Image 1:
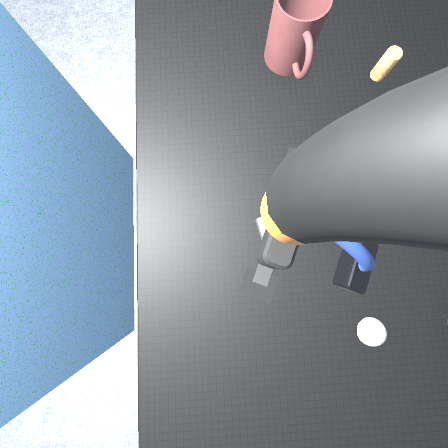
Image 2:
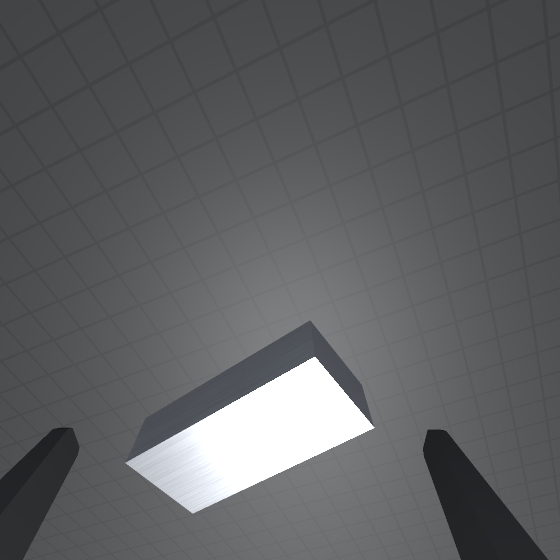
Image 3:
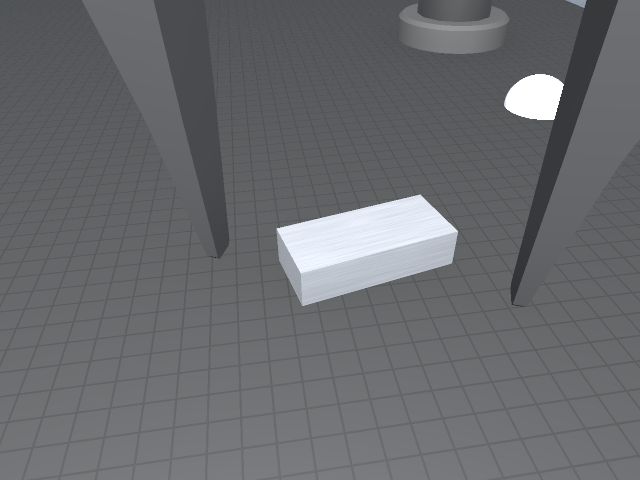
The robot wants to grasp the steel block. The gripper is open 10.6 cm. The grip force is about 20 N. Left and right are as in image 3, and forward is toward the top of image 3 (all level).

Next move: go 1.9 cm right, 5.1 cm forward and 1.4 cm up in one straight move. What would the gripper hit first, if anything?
Nothing
